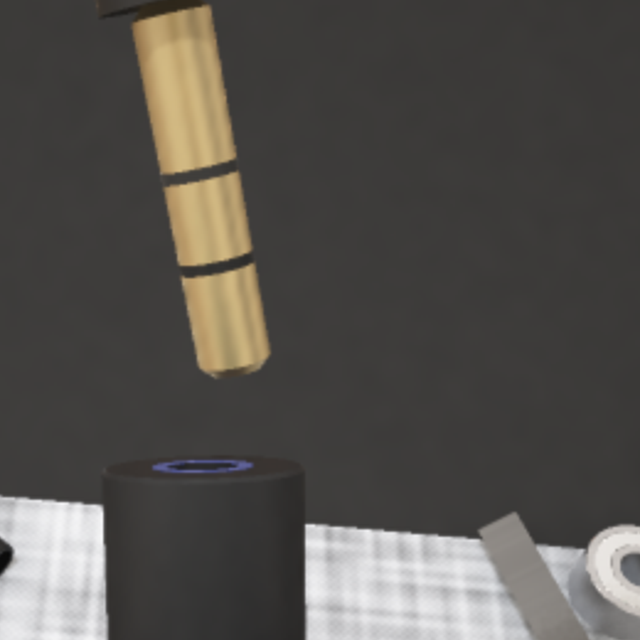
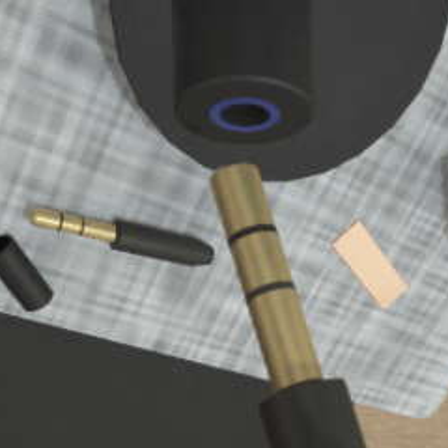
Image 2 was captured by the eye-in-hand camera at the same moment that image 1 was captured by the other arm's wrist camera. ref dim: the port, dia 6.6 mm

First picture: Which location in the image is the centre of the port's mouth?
(202, 466)

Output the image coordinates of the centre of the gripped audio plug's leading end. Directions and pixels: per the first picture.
(236, 370)

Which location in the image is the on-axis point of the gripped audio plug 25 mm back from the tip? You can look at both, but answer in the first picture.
(180, 69)

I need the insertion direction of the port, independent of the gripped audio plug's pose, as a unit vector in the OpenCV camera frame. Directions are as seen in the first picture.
[0.03, 0.98, 0.18]

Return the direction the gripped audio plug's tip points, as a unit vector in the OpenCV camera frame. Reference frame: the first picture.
[0.20, 0.91, 0.36]

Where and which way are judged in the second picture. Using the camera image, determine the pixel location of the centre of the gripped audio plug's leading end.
(231, 170)

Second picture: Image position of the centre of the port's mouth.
(245, 115)

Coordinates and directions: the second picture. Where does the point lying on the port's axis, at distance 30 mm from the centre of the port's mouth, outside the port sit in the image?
(251, 342)

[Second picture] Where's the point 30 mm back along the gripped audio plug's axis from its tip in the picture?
(301, 394)

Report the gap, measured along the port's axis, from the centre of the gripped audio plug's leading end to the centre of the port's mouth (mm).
8.5 mm

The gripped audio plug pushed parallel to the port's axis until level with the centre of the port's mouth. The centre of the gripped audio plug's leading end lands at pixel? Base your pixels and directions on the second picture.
(229, 105)

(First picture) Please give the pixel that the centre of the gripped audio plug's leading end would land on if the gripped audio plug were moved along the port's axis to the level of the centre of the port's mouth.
(237, 466)

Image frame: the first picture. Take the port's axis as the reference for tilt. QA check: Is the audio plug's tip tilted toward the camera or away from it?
The tip is tilted 12° away from the camera.

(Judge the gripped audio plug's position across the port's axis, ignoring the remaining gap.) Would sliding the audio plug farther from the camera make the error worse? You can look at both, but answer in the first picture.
No

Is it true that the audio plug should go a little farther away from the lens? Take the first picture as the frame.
Yes

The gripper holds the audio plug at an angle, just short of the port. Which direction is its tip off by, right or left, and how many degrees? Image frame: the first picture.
Right, 10 degrees

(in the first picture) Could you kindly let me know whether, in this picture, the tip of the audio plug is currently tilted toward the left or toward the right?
The tip is tilted toward the right.
